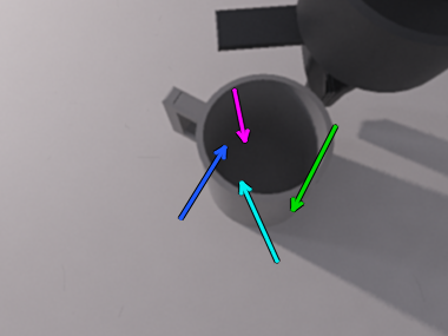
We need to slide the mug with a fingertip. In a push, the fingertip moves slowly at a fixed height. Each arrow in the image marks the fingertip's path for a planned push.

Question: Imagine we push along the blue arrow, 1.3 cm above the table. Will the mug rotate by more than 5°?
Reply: Yes
